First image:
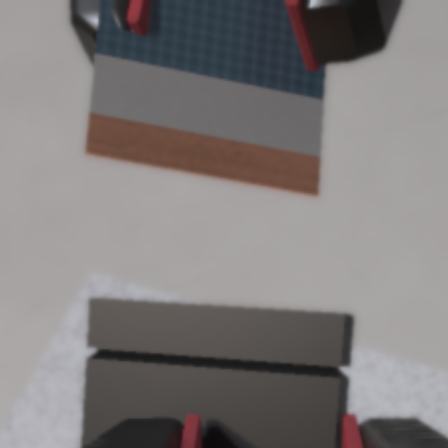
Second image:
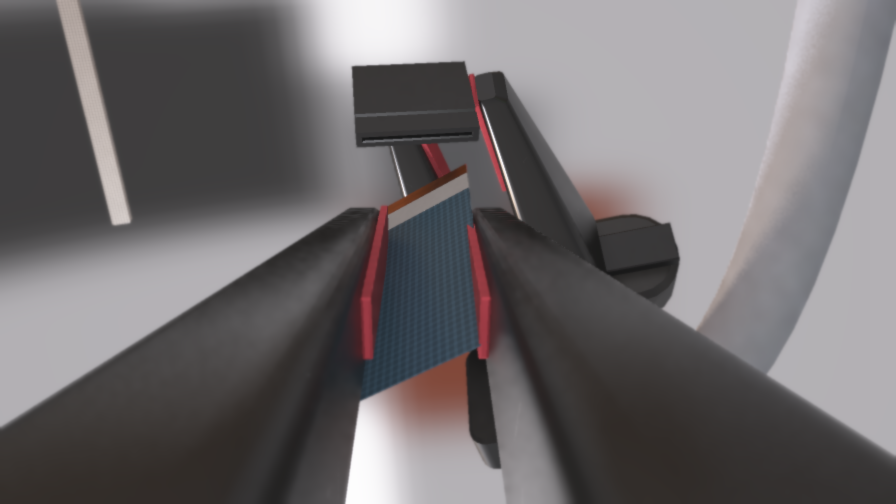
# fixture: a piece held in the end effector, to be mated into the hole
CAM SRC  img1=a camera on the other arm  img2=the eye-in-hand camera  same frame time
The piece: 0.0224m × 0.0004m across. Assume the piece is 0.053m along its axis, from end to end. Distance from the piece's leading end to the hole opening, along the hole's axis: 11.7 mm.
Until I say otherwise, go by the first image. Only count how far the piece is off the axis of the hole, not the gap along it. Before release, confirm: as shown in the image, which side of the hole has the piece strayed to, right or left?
Left

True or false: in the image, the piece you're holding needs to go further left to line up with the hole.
False

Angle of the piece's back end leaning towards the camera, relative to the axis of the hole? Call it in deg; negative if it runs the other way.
-19

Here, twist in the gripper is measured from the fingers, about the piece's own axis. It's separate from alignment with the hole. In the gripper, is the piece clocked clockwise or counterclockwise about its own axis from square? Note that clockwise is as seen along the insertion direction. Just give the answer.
Counterclockwise

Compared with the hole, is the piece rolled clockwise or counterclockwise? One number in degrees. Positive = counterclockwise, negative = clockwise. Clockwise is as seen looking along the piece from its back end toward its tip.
31

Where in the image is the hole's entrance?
(220, 305)

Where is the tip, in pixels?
(204, 175)

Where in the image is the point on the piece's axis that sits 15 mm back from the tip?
(215, 31)

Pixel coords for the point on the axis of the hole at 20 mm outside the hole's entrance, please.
(234, 93)

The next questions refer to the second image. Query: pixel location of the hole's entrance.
(418, 137)

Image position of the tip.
(418, 190)

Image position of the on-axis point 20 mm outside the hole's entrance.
(428, 207)

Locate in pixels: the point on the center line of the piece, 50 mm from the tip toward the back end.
(415, 358)

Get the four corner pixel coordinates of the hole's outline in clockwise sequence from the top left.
(363, 138), (471, 132), (471, 136), (363, 141)

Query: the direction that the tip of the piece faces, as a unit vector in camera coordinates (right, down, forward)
[-0.02, -0.54, 0.84]

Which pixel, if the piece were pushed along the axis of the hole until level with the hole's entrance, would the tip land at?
(412, 151)

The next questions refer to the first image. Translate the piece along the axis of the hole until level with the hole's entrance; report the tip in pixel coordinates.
(195, 302)

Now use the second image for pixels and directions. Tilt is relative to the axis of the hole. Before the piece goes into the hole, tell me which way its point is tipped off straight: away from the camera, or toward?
Away

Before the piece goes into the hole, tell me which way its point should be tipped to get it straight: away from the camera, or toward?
Toward

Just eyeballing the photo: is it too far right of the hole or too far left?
It's too far left.

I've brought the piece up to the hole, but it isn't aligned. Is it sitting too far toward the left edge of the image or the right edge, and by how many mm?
The left edge, 1 mm
